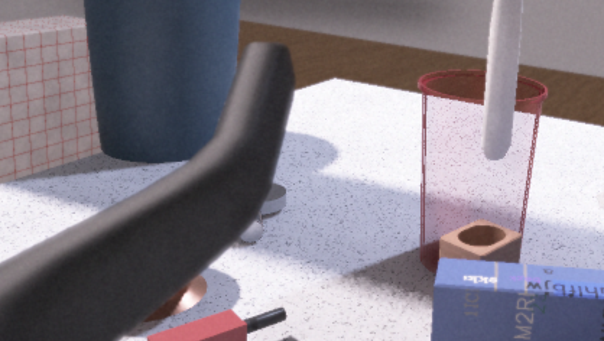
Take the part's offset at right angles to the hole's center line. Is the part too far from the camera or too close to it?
Too far from the camera, by 3.1 mm.
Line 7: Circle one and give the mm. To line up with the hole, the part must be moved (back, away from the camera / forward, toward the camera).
Forward, toward the camera, 3.1 mm
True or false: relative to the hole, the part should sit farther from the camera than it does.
False
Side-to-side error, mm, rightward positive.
2.1 mm
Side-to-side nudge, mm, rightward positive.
-2.1 mm
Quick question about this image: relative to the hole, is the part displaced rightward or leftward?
It's displaced rightward.
